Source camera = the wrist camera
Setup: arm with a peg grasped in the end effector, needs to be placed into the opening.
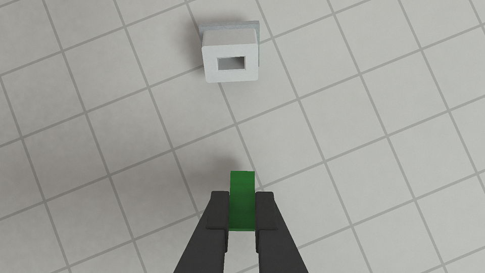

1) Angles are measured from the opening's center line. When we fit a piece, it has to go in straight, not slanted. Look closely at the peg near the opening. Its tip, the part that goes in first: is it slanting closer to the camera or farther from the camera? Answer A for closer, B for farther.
A
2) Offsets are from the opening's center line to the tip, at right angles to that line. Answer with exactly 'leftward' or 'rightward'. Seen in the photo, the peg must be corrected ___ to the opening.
leftward
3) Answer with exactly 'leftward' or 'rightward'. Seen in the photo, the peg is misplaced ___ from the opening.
rightward
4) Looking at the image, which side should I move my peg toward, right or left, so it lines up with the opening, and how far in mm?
Left, 3.5 mm
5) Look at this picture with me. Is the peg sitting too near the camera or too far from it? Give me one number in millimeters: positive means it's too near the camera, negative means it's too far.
-39.2 mm
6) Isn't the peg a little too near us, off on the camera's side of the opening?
No
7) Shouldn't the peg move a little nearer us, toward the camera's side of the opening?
Yes
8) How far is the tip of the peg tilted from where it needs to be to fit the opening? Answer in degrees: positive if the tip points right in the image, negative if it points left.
+3.1°
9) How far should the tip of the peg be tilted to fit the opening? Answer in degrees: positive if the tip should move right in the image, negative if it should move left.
-3.1°
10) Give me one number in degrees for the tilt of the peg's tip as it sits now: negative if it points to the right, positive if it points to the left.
-3.1°
